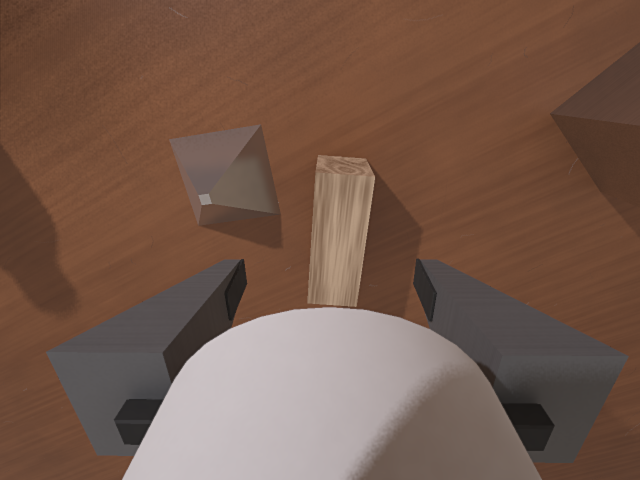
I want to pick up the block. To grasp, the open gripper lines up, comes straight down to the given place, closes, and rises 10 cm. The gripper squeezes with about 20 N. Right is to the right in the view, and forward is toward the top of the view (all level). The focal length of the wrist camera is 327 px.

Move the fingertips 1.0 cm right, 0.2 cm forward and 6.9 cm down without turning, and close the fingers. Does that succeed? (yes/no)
yes
